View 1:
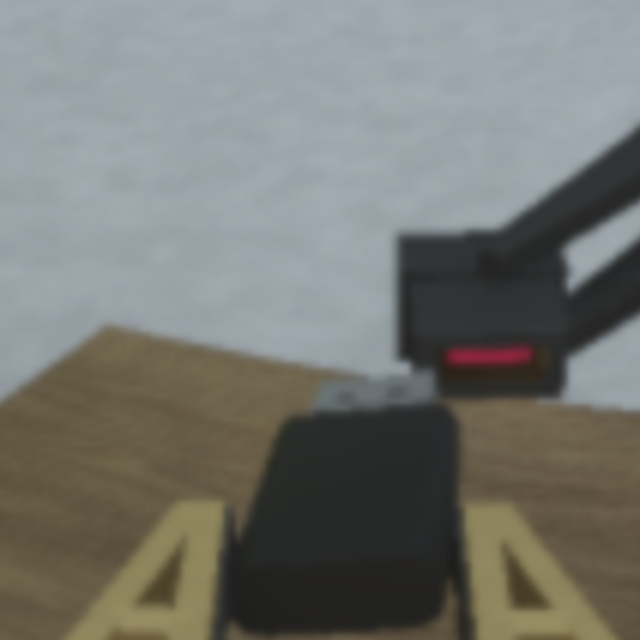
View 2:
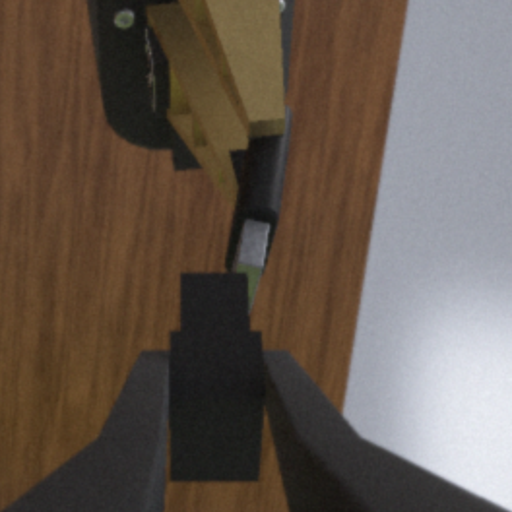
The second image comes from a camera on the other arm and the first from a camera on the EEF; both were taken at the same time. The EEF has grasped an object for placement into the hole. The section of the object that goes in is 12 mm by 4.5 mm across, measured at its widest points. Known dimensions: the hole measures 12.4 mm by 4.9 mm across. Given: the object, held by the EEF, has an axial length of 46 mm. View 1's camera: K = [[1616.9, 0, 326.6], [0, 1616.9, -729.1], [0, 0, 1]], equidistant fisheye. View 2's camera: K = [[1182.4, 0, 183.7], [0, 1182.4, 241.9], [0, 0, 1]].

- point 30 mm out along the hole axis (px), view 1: [514, 507]
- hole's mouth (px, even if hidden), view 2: [212, 308]
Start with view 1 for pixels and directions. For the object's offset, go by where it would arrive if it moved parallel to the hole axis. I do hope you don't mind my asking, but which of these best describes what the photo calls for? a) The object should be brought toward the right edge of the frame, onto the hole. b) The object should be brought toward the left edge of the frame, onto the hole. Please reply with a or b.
a
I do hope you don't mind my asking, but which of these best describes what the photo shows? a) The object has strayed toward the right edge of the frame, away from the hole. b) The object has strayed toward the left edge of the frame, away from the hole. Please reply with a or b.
b
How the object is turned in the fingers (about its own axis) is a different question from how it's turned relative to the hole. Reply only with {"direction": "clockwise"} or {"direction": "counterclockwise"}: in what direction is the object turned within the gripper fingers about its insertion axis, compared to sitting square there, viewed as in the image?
{"direction": "counterclockwise"}
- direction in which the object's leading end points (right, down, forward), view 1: [0.11, 0.29, 0.95]
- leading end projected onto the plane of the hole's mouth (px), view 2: [246, 360]
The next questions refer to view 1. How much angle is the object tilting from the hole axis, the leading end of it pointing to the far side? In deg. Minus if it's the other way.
9
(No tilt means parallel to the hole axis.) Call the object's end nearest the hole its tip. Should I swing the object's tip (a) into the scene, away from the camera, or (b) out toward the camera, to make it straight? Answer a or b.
b
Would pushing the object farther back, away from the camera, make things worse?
No
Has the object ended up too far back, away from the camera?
No
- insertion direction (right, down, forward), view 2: [0.00, 0.72, -0.70]
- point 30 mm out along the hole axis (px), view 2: [209, 178]
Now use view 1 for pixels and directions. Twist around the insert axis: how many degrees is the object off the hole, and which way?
9°, counterclockwise
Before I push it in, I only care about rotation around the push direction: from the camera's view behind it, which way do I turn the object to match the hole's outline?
Clockwise
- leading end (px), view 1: [379, 394]
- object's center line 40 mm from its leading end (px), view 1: [341, 566]
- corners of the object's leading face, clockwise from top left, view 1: [319, 381], [433, 369], [439, 406], [325, 417]
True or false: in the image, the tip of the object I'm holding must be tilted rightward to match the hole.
False
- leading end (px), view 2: [243, 289]
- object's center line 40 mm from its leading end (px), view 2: [265, 154]
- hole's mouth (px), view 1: [491, 366]
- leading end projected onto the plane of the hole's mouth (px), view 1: [377, 326]
